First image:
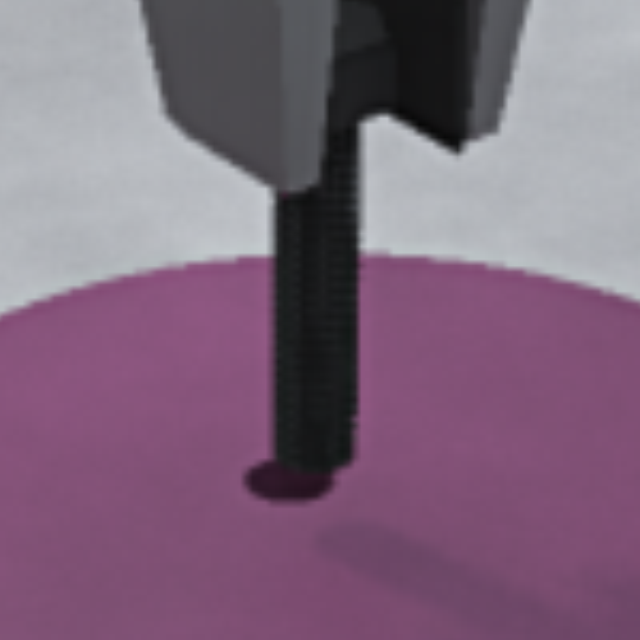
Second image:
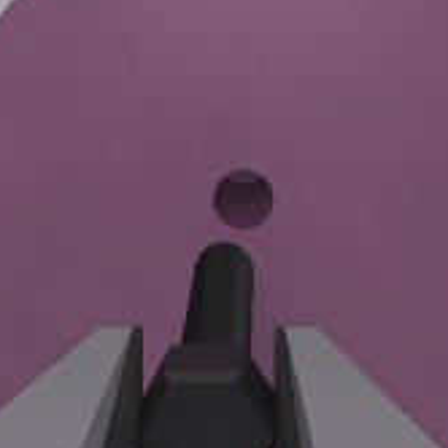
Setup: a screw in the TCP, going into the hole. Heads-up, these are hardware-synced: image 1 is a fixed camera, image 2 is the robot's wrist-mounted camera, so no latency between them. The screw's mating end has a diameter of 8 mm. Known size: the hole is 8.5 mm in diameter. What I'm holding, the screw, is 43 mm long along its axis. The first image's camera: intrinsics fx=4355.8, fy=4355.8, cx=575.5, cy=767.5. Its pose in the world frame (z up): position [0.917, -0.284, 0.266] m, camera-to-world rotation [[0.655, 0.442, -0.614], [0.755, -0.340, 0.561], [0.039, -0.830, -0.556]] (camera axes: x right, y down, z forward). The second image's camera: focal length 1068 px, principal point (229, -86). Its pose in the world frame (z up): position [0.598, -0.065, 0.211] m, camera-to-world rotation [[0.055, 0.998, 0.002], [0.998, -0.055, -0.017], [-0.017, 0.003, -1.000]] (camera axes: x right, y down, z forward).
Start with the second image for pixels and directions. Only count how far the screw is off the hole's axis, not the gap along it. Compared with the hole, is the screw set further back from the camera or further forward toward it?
Further back
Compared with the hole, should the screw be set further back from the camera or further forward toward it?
Further forward
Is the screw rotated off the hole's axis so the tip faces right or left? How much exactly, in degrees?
Right, 1°
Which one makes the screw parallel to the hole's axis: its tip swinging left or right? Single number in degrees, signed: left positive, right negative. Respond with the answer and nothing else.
1
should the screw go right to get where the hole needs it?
yes
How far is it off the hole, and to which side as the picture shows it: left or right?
2.2 mm to the left
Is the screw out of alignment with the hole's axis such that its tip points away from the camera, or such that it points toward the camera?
Toward
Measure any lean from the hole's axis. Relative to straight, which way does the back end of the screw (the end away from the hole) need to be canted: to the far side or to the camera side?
Camera side
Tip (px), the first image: (313, 453)
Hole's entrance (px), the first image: (289, 480)
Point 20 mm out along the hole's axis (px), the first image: (290, 288)
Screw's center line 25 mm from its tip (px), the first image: (316, 210)
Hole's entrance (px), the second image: (243, 199)
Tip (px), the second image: (224, 269)
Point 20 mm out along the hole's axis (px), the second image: (242, 244)
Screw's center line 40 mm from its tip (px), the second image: (207, 424)
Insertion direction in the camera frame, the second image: [0.02, 0.00, 1.00]
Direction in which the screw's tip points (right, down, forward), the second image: [0.03, -0.04, 1.00]
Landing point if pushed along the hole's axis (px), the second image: (225, 252)
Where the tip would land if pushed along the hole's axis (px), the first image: (313, 521)
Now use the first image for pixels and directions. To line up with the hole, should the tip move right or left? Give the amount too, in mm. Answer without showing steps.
Left, 2.2 mm
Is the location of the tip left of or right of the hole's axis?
Right
